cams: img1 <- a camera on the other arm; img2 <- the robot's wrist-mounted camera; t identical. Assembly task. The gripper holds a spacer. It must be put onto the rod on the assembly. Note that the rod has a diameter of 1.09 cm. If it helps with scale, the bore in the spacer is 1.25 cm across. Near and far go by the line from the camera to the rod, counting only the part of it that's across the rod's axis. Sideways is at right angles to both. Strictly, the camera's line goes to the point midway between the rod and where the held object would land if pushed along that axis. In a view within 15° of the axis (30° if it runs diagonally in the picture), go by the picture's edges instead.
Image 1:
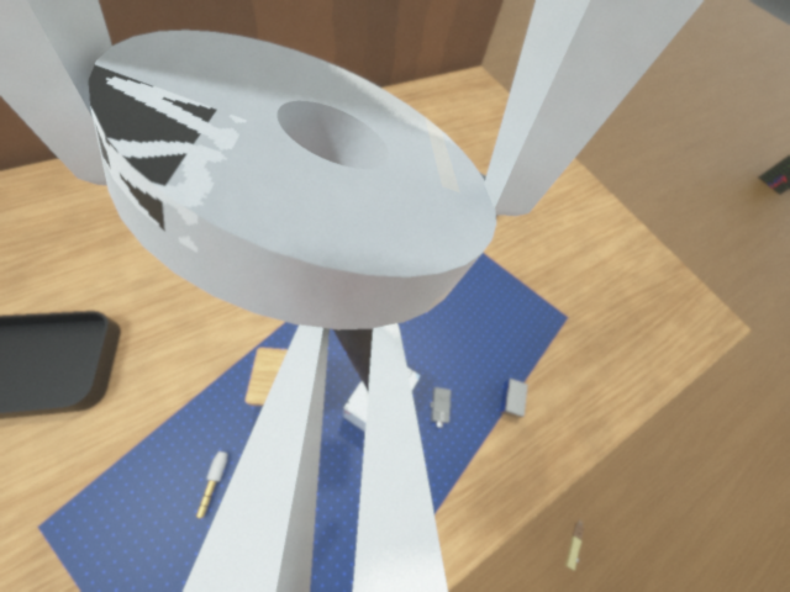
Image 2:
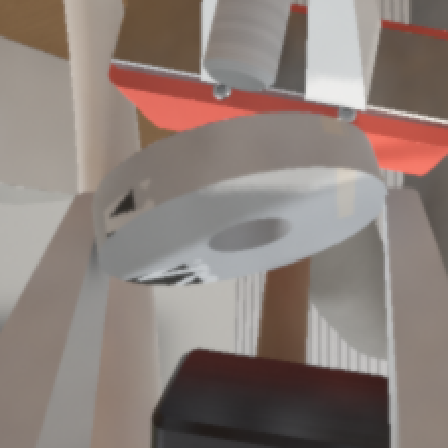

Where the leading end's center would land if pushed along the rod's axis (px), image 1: (340, 258)
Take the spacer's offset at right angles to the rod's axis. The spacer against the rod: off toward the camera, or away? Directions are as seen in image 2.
away
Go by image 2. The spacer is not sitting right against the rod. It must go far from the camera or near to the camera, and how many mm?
Near to the camera, by 2.8 mm.
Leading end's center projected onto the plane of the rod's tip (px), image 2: (260, 91)
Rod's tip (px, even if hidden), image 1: (324, 241)
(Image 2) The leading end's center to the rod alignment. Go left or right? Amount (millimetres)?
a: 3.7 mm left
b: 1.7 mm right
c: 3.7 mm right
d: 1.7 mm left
a
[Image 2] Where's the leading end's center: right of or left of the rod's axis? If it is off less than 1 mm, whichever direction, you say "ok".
Right
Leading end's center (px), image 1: (318, 192)
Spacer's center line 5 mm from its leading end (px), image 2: (246, 217)
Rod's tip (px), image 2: (236, 80)
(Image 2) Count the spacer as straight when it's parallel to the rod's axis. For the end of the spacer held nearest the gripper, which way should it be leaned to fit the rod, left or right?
left
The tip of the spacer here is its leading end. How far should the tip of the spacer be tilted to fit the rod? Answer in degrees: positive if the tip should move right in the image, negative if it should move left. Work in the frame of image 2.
+23°
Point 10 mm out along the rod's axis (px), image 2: (222, 145)
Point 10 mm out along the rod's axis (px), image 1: (308, 200)
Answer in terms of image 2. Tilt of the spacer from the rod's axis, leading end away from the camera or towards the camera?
Away
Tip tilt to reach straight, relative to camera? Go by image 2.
20° toward the camera.
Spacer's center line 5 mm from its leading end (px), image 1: (329, 156)
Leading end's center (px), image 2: (239, 186)
